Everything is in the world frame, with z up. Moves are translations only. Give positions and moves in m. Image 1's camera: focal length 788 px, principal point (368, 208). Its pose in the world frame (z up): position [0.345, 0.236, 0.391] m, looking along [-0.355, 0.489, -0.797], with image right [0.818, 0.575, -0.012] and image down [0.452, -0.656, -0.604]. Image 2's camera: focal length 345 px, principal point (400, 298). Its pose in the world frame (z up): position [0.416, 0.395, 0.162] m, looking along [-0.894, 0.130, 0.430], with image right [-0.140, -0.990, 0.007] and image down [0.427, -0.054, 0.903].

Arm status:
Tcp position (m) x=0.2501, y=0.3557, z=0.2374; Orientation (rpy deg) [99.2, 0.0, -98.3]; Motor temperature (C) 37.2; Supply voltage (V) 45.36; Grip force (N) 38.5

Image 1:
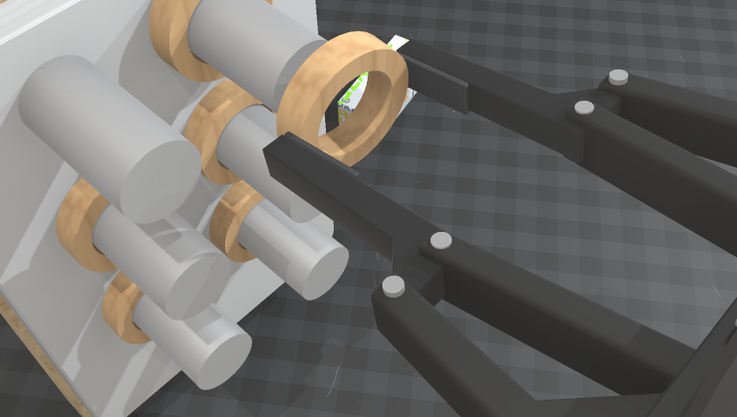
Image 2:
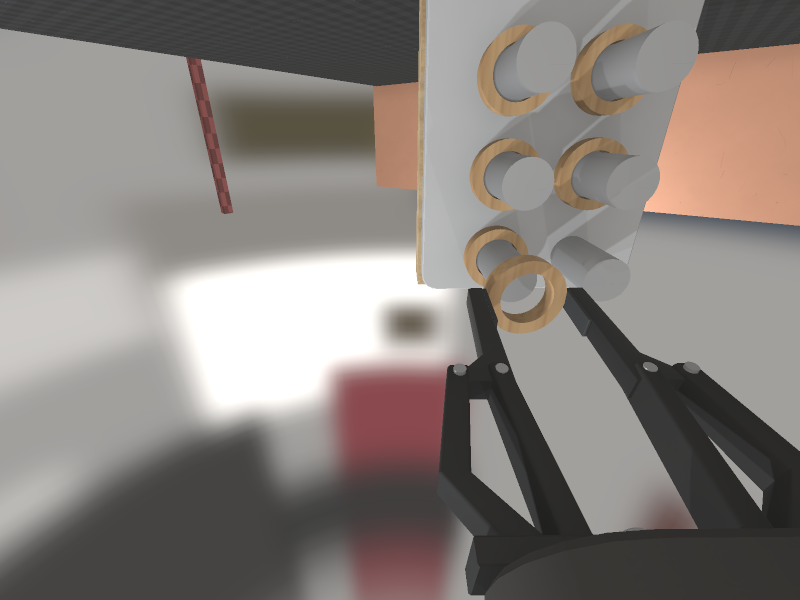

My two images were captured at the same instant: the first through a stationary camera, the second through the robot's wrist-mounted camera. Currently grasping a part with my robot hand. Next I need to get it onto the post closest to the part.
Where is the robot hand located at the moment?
x=0.2501, y=0.3557, z=0.2374
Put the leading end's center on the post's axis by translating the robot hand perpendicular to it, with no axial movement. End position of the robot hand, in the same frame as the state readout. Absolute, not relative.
x=0.2501, y=0.3557, z=0.2364
